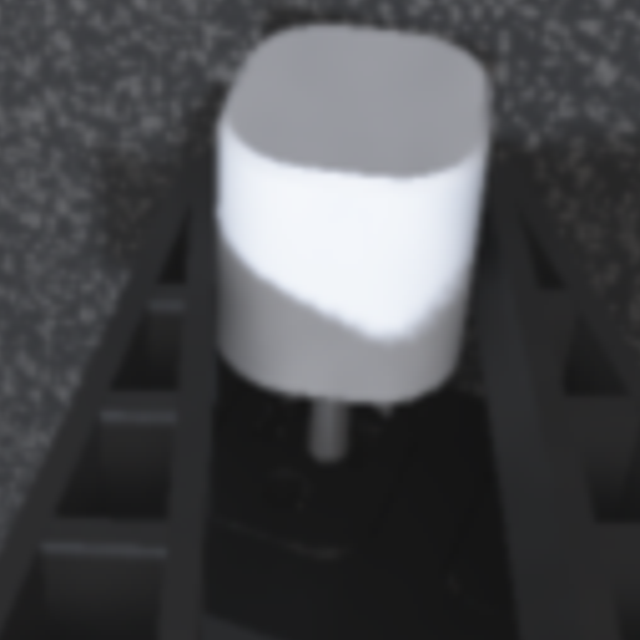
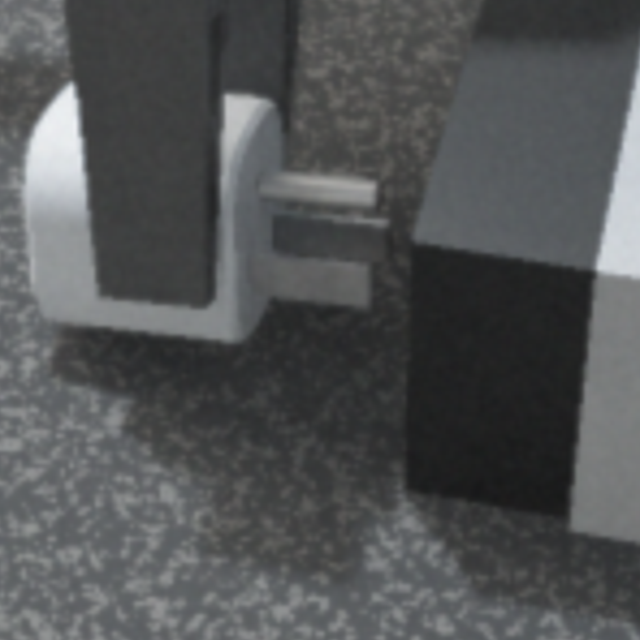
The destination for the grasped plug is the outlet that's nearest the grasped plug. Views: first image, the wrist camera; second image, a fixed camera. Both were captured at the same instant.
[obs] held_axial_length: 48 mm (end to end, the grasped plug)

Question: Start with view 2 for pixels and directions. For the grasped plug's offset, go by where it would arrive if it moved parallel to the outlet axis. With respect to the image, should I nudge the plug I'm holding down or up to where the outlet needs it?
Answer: down
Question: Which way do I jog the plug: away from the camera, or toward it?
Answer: toward
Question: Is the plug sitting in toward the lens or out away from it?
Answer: out
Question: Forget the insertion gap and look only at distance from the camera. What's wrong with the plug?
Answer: Too far from the camera.
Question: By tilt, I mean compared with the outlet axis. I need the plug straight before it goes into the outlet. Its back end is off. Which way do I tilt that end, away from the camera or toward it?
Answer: Toward the camera.
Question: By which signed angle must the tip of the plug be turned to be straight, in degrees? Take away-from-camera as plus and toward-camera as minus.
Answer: +3°
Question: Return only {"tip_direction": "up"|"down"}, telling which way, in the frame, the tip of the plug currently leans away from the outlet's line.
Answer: {"tip_direction": "up"}
